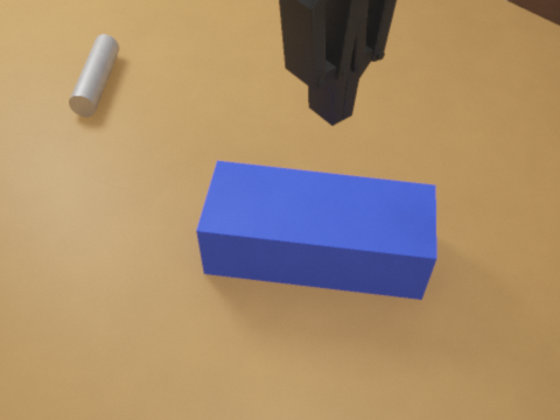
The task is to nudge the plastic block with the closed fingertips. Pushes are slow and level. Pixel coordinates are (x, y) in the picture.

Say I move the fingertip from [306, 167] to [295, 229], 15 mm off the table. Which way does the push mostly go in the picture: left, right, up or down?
down

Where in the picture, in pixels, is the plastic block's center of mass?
[319, 229]

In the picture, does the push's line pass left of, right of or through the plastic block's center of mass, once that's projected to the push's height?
Left of it

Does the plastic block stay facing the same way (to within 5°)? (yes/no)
no
